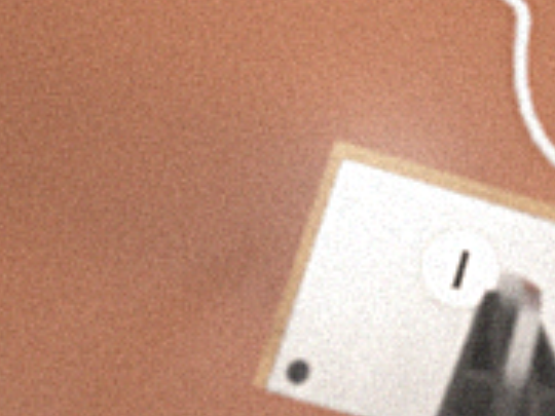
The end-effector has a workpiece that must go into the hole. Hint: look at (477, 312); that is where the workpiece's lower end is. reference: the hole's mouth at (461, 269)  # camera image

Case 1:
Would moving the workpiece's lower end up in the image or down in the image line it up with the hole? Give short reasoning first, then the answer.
Tip at (477, 312), hole at (461, 269)
Gap along the axis ≈ 7.6 mm
Pushed straight in, it lands at (474, 307)
Its miss has a component of 38.5 px down in the image
Scale that way ≈ 4.89 px/mm
Offset = 38.5 / 4.89 = 7.9 mm
So: Up
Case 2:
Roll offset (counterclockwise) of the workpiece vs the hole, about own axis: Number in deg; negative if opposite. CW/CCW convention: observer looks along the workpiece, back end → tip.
1
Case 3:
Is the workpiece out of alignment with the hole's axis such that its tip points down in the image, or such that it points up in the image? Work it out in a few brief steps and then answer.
Tip at (477, 312)
30 mm back along its center line: (501, 349)
If it were straight, that would be at (497, 336)
The difference has a component of 12.6 px down in the image
At about 6.44 px/mm, that's 12.6 / 6.44 = 2.0 mm
Its back end leans asin(2.0 / 30) = 4° that way, so its tip points up in the image
So: Up
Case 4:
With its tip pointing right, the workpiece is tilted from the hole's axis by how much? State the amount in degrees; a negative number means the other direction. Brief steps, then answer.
Tip at (477, 312)
30 mm back along its center line: (501, 349)
If it were straight, that would be at (497, 336)
The difference has a component of 4.2 px right
At about 6.03 px/mm, that's 4.2 / 6.03 = 0.7 mm
Its back end leans asin(0.7 / 30) = 1° that way, so its tip points left
So: -1
